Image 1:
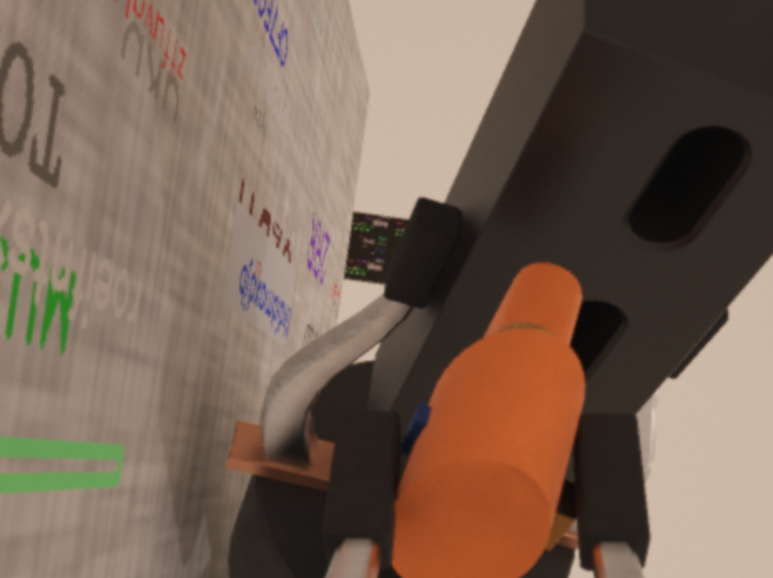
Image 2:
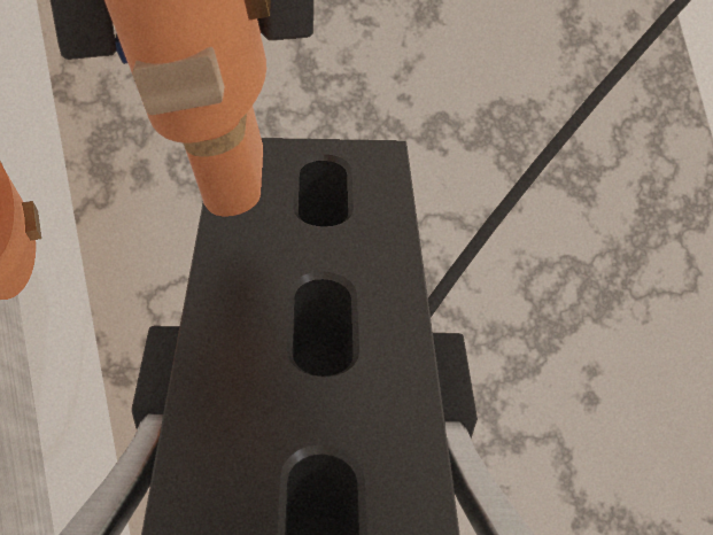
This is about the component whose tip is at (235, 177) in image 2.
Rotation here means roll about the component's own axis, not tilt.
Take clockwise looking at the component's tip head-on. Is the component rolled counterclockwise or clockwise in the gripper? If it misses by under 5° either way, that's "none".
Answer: counterclockwise
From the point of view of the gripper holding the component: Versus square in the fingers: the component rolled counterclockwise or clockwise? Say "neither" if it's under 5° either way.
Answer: clockwise
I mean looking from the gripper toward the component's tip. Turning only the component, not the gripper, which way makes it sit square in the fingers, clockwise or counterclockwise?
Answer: counterclockwise
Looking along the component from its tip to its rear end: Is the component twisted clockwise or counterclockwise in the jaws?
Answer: counterclockwise
